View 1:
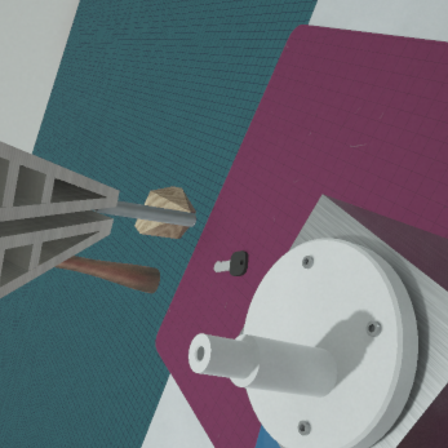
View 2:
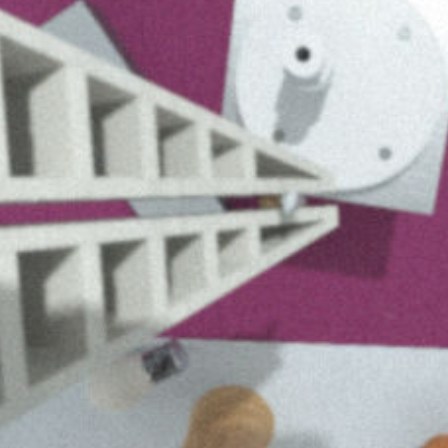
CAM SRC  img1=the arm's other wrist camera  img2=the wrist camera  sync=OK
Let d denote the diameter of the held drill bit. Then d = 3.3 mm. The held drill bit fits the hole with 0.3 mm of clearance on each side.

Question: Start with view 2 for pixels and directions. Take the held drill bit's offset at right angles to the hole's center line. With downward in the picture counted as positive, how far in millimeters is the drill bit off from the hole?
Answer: +33.8 mm

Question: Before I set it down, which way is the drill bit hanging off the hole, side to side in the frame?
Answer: Left

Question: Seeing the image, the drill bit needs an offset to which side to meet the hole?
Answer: The right

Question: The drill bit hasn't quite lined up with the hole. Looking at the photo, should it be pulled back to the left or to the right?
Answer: It should be pulled back to the right.

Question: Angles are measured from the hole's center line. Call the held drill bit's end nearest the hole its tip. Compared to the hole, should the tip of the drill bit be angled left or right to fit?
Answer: Right.

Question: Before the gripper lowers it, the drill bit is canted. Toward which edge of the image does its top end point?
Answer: Right

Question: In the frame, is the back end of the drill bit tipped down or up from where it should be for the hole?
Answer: up
